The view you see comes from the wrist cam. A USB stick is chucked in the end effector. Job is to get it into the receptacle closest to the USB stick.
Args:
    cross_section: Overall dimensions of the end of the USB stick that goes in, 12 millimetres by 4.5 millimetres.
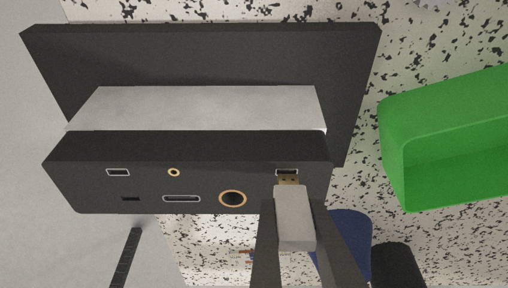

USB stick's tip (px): [287, 176]
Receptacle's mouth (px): [286, 172]
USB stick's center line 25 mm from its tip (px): [291, 206]
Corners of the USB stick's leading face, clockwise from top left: [277, 173], [297, 173], [296, 179], [277, 179]
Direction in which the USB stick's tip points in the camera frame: [0.01, -0.55, 0.84]
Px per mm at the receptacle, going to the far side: 1.1
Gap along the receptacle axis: 3.7 mm
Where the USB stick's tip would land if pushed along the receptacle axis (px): [286, 172]
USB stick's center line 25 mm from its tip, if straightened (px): [290, 210]

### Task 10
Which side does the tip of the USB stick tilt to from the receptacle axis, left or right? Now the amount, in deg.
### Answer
1° left

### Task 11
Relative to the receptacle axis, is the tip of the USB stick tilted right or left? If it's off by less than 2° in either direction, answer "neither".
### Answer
neither

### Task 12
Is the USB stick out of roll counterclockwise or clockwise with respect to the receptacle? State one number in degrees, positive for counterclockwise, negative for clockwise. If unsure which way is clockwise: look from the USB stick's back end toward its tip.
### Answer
-1

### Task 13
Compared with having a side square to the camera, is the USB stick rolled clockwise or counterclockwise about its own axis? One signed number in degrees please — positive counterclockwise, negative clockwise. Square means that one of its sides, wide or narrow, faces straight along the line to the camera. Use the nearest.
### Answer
-10

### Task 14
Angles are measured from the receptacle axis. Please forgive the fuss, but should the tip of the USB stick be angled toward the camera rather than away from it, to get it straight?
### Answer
Yes

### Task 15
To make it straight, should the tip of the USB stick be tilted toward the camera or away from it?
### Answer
The tip should be tilted 8° toward the camera.
